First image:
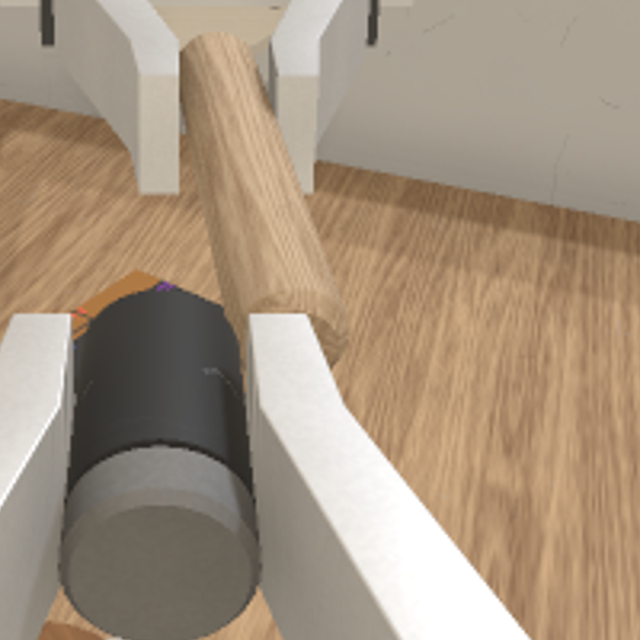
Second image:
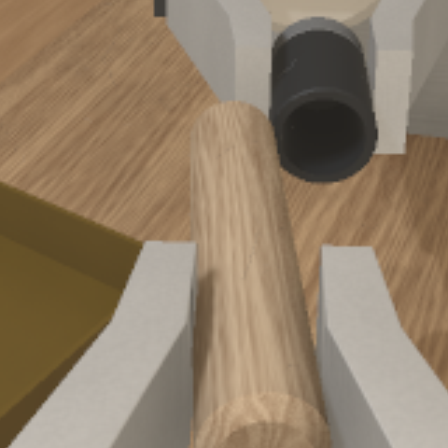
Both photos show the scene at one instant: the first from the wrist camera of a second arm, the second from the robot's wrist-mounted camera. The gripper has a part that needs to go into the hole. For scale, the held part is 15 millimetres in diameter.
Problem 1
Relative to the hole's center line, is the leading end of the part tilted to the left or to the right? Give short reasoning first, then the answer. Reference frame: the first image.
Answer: Leading end at [294, 348]
50 mm back along its center line: [235, 143]
If it were straight, that would be at [261, 157]
The difference has a component of 24.4 px to the left
At about 6.16 px/mm, that's 24.4 / 6.16 = 4.0 mm
Its back end leans asin(4.0 / 50) = 5° that way, so its leading end points to the right
Answer: right
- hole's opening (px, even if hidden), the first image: [159, 355]
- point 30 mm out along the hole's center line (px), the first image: [159, 227]
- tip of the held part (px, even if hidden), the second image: [231, 134]
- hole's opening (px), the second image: [323, 137]
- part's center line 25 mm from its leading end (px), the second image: [238, 206]
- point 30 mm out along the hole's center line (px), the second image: [331, 235]
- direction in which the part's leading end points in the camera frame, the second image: [-0.09, -0.29, 0.95]
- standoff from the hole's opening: 0.7 mm
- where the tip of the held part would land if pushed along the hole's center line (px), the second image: [231, 132]
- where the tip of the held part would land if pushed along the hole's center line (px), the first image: [294, 352]
